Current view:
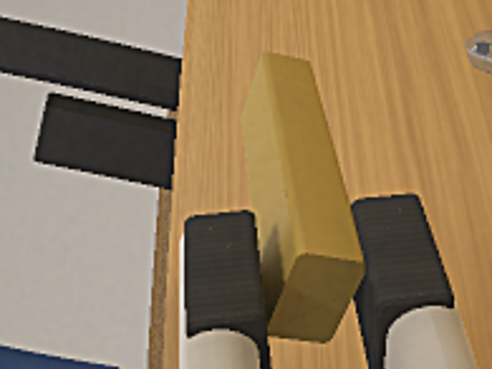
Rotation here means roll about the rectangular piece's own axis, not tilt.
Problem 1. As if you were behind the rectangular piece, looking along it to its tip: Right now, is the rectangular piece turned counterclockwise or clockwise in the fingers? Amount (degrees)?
clockwise, 20.2°
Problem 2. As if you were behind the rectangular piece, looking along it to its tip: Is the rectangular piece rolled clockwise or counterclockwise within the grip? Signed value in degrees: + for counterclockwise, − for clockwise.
-20.2
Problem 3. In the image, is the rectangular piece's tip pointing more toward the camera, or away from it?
away
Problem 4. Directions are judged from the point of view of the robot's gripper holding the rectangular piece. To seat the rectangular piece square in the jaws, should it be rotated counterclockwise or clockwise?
counterclockwise
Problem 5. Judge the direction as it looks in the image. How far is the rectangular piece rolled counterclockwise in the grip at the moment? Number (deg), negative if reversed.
-20.2
